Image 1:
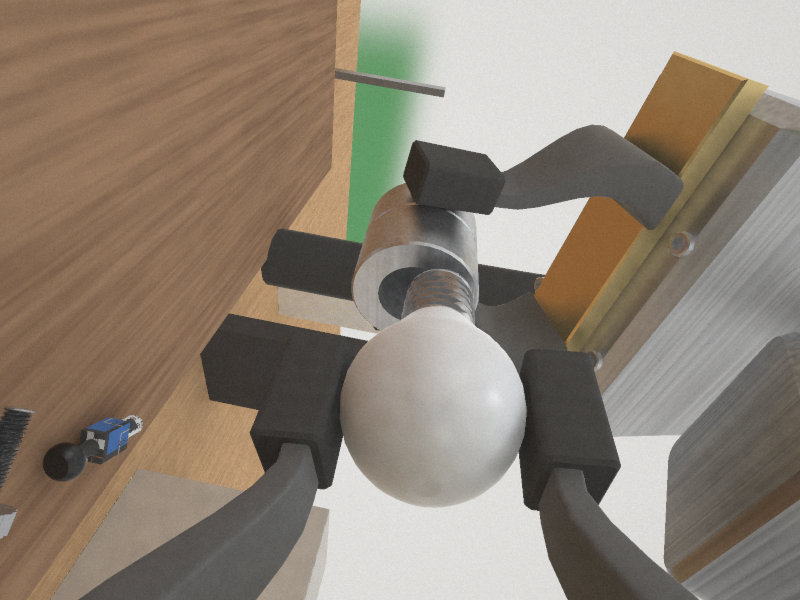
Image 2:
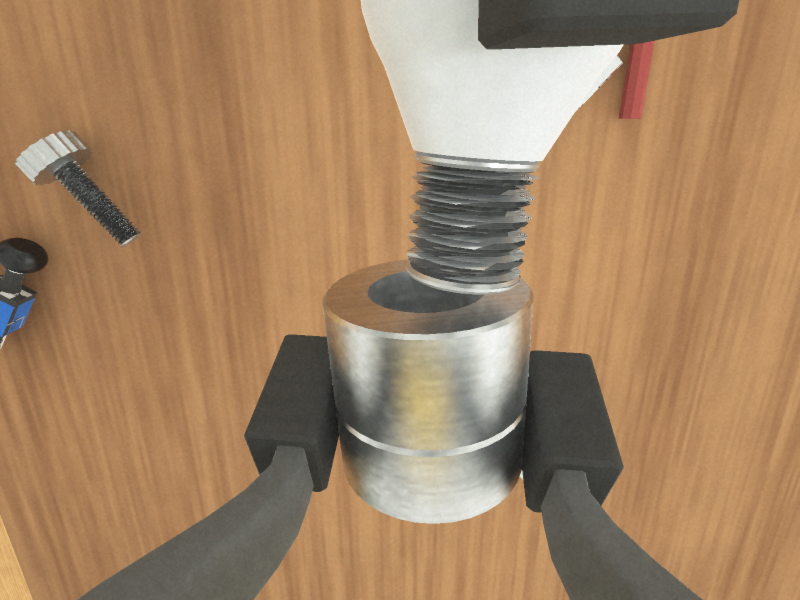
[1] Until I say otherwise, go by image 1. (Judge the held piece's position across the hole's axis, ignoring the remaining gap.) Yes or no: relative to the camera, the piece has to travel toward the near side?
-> No
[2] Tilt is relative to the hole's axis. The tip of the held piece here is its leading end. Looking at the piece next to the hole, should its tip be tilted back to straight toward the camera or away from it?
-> Its tip should be tilted back toward the camera.
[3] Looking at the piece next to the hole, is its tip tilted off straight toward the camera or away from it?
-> Its tip is tilted off away from the camera.
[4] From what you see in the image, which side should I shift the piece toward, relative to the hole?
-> The left
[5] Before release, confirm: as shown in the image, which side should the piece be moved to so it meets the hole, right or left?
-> Left
